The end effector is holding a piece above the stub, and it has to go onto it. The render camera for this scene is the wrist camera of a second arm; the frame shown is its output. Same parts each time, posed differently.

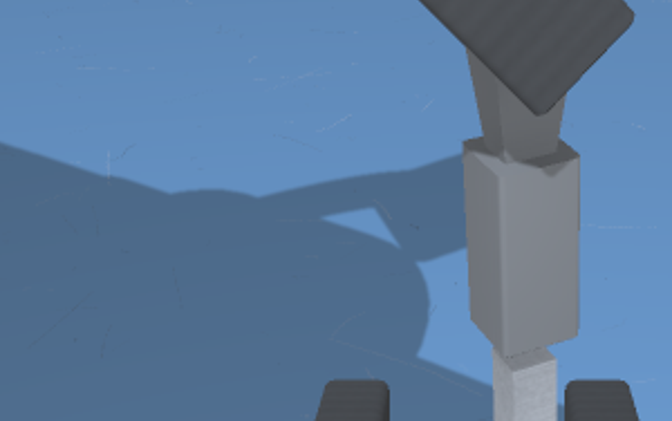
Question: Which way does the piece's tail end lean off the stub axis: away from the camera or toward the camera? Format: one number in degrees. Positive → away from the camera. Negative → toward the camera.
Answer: -0.2

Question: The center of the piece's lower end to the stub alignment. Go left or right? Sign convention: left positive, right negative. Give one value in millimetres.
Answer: 0

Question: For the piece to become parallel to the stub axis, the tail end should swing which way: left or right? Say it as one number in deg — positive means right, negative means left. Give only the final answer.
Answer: 0.0

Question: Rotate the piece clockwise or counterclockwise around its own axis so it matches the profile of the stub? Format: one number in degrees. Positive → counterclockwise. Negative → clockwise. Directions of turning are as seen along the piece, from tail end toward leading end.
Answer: 0.0

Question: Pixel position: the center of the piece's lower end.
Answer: (523, 328)

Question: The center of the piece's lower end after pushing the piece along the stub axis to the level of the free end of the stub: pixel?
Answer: (524, 354)

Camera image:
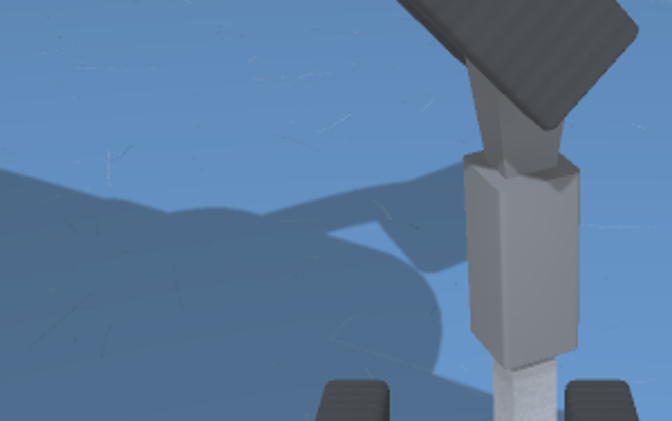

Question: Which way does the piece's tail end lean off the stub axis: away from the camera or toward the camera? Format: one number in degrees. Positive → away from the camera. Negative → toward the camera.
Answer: 0.0

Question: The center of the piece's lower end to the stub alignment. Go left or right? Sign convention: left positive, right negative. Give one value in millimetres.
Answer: 0

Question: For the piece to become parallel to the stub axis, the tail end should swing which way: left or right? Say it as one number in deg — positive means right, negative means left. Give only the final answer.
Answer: 0.0

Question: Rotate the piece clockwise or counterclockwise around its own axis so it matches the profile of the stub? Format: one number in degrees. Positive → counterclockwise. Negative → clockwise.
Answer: 0.0

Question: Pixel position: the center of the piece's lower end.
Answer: (523, 340)

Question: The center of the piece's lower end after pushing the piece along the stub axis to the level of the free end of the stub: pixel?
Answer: (524, 353)

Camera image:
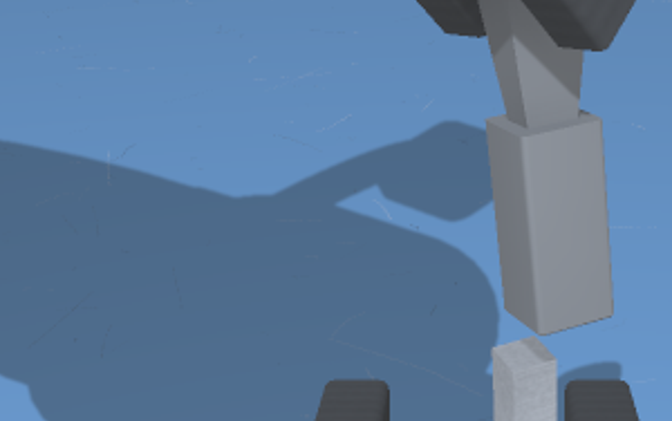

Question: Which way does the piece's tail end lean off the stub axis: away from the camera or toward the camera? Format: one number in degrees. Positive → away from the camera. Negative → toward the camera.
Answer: 9.6

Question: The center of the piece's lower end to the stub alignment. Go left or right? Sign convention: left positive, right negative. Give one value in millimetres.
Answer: 4

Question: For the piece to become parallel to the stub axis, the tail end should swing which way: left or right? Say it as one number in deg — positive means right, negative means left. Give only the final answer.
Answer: 4.2

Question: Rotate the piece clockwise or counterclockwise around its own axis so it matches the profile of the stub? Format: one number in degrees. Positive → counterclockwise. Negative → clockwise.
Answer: 0.4

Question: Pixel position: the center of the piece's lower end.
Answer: (558, 313)

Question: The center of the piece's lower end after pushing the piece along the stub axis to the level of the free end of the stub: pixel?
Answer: (558, 355)

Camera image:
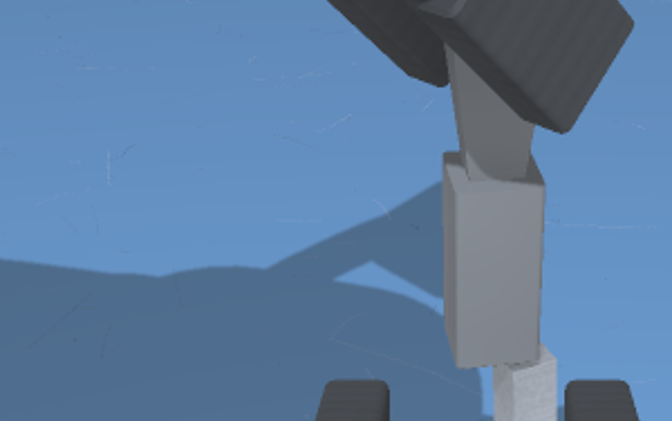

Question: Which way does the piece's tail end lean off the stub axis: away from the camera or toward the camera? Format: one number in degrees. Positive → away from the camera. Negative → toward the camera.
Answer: -1.0

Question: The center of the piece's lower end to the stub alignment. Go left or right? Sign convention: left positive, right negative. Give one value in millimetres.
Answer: -4

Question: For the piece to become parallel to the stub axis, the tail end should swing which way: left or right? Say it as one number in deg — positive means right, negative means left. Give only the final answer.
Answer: -2.3

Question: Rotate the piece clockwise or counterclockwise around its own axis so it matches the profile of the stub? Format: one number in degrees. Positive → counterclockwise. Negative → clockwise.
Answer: 15.0

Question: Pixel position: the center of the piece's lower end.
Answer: (490, 342)

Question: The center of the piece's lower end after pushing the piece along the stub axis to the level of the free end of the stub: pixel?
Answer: (490, 352)

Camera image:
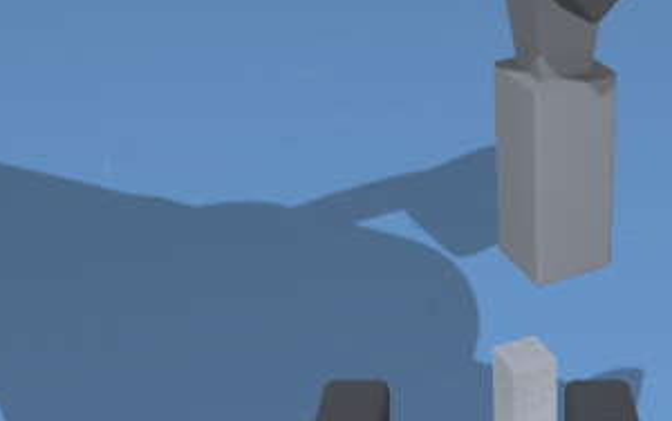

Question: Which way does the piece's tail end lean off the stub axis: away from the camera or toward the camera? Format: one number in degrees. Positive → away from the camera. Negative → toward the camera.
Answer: 0.0

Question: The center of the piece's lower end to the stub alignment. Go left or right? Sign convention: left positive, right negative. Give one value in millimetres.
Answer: 4

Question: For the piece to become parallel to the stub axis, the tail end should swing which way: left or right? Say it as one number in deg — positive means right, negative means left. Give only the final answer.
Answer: 0.0

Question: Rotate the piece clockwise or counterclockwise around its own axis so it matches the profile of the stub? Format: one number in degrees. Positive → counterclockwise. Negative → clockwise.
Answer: -1.9

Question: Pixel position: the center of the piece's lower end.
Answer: (554, 258)

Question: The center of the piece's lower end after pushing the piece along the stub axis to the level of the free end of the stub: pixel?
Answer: (554, 342)

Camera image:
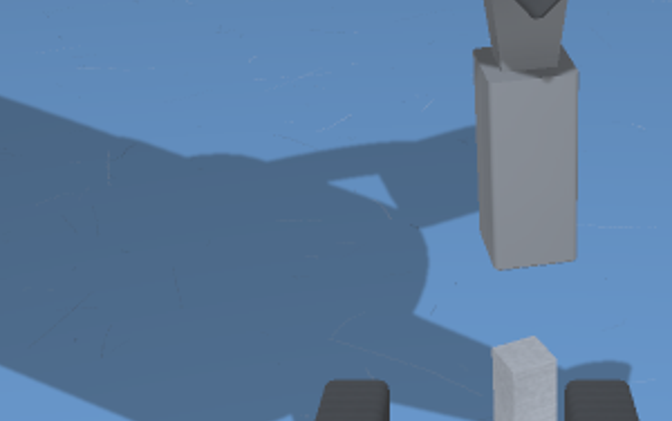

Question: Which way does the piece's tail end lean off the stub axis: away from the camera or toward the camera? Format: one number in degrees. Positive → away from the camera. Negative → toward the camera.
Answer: 0.0

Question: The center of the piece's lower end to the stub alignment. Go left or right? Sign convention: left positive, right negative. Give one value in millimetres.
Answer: 1

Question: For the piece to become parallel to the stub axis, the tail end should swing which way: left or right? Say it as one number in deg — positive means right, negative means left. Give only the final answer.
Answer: 0.0

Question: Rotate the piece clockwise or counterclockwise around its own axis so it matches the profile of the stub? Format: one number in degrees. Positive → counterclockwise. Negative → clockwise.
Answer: 14.6

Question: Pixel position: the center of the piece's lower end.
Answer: (527, 246)

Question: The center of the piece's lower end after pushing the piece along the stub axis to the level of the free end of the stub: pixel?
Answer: (528, 324)

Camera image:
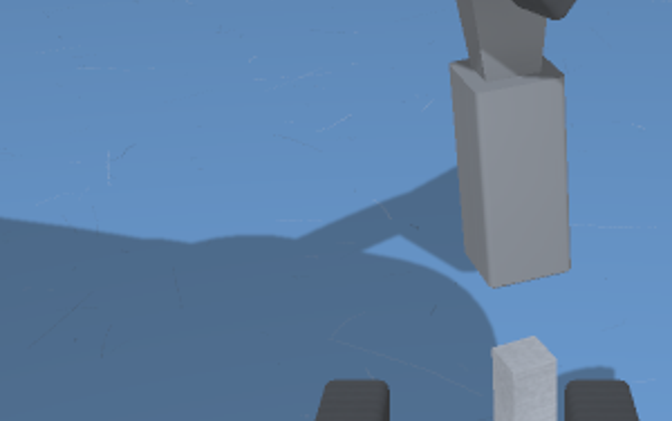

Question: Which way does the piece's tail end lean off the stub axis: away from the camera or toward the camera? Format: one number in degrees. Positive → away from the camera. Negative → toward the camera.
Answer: 1.8

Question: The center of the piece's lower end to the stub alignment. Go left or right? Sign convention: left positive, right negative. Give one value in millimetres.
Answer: -1

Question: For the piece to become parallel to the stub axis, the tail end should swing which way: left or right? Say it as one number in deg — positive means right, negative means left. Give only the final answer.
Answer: 2.0

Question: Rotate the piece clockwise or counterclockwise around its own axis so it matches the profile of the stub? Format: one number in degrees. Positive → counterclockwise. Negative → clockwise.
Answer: 6.8

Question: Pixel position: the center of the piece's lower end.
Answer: (517, 262)

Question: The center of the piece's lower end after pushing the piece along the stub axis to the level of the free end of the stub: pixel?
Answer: (518, 348)

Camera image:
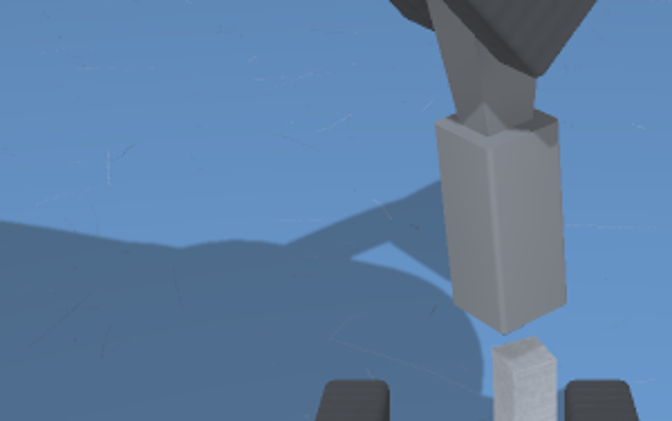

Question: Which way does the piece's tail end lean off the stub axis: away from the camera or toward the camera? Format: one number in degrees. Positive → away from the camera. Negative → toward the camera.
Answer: 0.4

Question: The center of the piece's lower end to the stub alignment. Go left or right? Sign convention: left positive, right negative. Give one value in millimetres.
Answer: -2

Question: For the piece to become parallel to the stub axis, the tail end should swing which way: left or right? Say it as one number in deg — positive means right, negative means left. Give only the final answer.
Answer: 2.5

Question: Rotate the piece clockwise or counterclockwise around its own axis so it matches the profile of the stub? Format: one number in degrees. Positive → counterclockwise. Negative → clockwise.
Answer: -12.8

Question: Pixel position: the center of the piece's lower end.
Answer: (510, 304)

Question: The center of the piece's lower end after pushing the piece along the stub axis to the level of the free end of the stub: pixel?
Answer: (511, 351)
